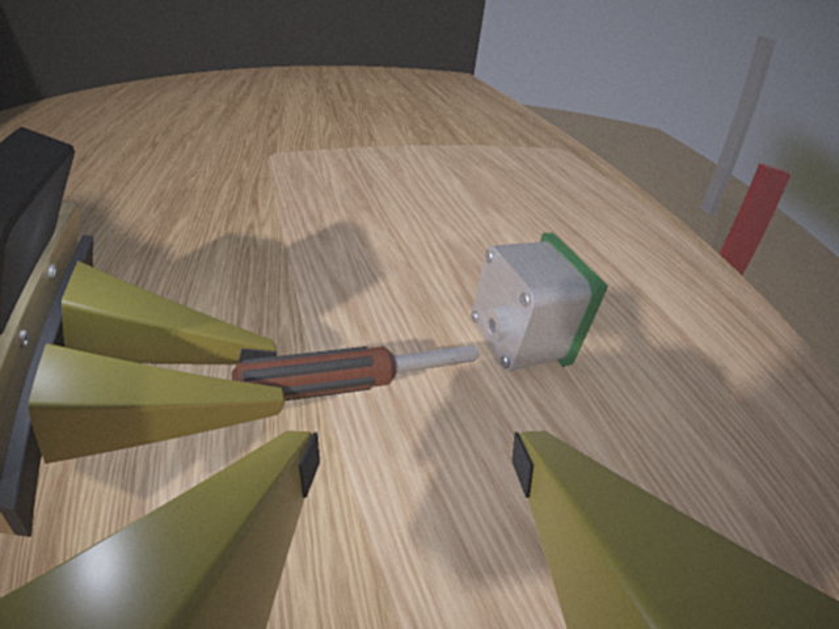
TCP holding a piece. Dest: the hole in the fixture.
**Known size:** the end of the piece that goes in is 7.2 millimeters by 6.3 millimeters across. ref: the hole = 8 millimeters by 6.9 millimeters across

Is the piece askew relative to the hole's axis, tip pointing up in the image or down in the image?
Down
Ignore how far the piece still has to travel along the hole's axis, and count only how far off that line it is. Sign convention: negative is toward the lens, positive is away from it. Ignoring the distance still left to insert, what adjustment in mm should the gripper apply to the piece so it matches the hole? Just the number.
9
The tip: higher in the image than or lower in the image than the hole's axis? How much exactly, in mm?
Lower, 10 mm
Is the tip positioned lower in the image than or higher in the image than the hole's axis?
Lower
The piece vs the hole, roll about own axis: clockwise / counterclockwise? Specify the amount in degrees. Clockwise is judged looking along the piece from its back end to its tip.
Can't tell exactly from this view: probably between 32° clockwise and 5° counterclockwise. I'd look again from closer, or from another side.
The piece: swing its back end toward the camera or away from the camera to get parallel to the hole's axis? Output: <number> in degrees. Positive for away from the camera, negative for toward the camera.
-1
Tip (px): (475, 353)
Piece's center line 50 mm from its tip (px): (359, 369)
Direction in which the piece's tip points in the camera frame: [0.95, -0.10, 0.31]
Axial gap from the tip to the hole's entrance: 15 mm
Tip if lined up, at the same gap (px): (462, 331)
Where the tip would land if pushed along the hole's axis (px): (504, 347)
